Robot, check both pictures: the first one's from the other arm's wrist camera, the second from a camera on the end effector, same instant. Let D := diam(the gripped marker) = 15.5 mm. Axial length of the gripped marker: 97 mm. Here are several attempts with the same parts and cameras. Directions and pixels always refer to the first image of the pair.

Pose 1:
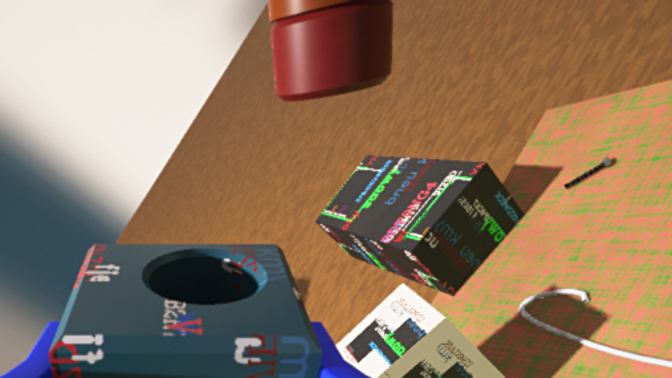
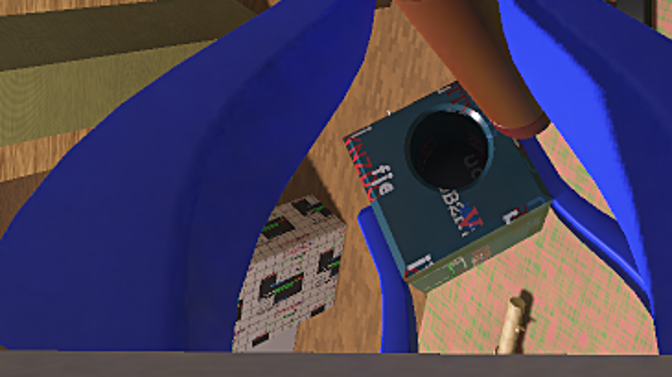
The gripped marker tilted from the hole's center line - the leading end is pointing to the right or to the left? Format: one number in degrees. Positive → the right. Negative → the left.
11
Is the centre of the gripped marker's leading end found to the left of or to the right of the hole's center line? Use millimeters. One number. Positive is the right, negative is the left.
18
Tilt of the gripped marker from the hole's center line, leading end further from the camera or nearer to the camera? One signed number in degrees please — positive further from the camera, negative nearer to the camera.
-4
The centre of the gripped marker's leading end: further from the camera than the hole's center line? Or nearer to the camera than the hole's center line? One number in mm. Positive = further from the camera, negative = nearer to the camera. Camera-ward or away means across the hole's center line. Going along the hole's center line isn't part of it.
-5
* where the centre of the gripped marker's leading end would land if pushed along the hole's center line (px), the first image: (301, 291)

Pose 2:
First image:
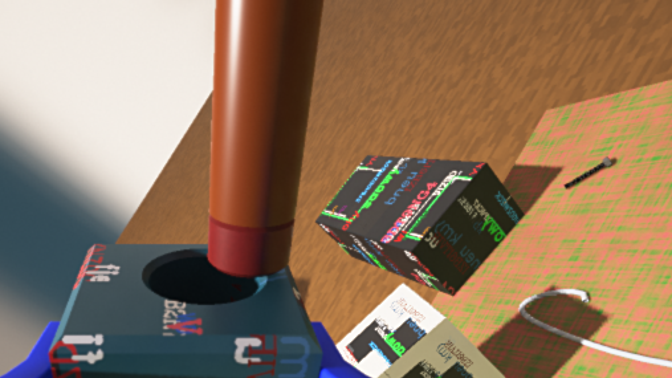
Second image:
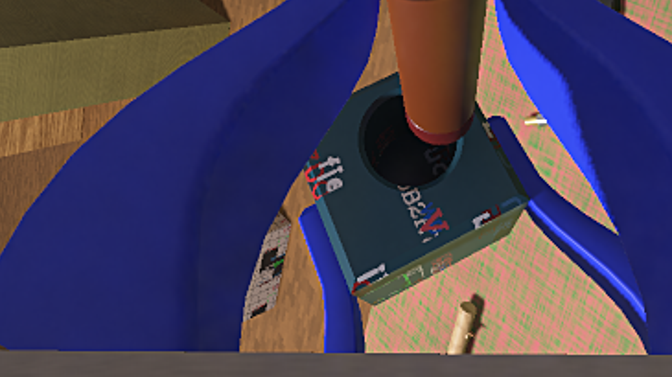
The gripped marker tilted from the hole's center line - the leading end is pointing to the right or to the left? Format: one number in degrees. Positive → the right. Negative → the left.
0
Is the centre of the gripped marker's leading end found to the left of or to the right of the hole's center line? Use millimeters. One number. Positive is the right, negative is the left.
8
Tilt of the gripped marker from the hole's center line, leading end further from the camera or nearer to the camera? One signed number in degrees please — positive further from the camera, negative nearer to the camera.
-1
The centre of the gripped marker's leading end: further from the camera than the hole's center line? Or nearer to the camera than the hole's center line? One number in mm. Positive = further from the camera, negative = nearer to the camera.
3
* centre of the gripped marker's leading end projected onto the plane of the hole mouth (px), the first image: (247, 269)
